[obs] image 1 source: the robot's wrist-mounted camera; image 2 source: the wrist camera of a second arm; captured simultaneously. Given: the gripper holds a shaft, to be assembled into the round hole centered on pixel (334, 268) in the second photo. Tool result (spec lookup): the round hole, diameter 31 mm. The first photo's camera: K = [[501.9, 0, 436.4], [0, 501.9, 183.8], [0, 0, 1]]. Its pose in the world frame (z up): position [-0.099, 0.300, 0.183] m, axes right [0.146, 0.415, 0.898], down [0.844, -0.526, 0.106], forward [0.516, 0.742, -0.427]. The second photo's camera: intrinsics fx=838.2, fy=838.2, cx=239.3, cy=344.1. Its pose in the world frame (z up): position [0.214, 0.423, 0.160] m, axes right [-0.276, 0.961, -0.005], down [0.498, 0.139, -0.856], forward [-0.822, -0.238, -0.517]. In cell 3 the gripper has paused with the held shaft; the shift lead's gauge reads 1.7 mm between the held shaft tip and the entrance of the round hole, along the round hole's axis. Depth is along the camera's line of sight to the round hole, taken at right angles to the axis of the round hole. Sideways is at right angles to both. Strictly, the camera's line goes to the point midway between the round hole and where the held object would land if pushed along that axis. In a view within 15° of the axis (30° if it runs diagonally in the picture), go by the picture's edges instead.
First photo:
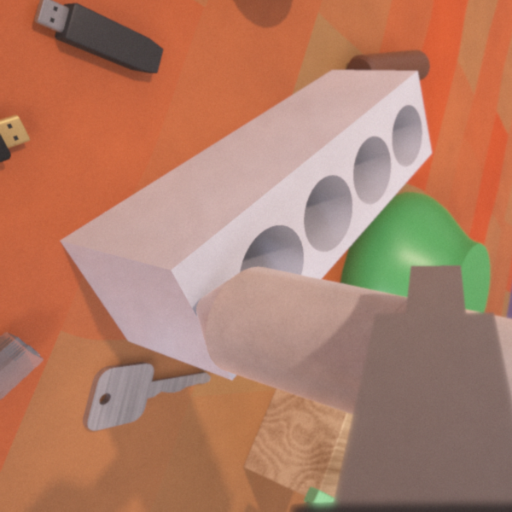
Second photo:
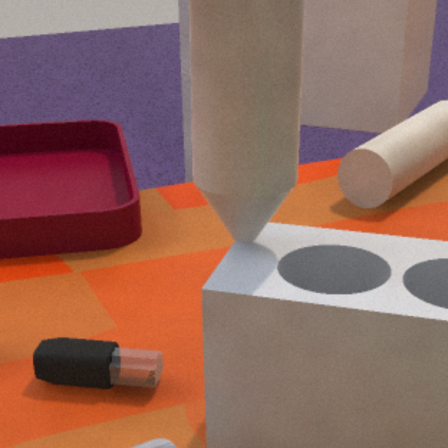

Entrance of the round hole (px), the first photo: [274, 268]
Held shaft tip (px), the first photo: [206, 306]
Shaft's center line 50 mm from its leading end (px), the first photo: [343, 344]
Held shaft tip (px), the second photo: [244, 237]
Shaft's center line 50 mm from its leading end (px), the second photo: [246, 58]
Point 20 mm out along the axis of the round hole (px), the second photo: [338, 198]
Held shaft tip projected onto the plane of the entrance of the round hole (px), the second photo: [244, 242]
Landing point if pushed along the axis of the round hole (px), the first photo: [202, 305]
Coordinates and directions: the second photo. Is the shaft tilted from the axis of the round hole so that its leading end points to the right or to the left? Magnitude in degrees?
Left, 1 degree
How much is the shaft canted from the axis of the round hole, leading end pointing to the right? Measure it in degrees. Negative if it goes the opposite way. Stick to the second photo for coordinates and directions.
-1
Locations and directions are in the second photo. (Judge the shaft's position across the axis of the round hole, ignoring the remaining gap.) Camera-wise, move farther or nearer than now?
Nearer
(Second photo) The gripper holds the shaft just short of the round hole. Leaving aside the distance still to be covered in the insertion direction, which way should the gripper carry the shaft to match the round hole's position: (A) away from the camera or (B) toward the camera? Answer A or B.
B
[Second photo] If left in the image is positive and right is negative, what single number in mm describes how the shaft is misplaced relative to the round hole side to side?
+25.3 mm
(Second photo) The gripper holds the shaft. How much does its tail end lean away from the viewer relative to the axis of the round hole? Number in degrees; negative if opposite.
1
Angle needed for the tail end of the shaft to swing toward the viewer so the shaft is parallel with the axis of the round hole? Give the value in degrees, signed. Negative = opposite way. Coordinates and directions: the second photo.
1
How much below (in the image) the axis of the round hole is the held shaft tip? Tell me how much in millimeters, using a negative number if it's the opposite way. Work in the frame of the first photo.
16.6
